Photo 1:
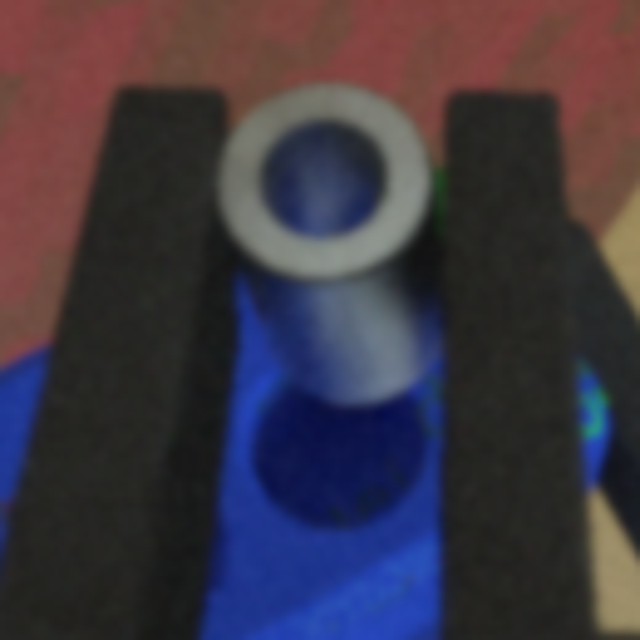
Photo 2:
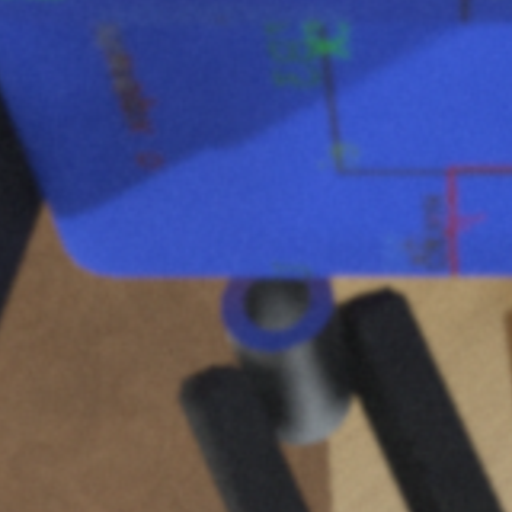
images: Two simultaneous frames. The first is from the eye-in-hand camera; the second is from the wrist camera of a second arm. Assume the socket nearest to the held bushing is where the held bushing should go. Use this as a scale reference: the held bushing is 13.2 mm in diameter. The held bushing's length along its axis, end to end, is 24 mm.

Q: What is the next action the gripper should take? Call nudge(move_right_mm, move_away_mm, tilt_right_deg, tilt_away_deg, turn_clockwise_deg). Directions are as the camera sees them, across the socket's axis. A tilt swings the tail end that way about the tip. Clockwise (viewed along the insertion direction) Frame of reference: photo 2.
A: nudge(3.1, -1.5, -2, -1, 0)
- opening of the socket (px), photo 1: (335, 437)
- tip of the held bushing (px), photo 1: (355, 312)
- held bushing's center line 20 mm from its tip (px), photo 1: (330, 206)
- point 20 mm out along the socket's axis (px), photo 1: (321, 361)
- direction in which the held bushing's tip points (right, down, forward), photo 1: [0.04, 0.38, 0.92]
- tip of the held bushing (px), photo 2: (277, 300)
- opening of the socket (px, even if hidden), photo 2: (283, 181)
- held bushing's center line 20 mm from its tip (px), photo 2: (299, 381)
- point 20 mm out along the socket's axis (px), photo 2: (302, 286)
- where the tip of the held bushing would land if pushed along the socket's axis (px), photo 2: (251, 175)
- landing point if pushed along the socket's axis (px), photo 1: (367, 410)
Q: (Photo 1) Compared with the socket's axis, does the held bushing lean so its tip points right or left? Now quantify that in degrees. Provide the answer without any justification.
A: right, 2°
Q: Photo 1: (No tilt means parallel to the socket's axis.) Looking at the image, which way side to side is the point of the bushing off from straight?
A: Right
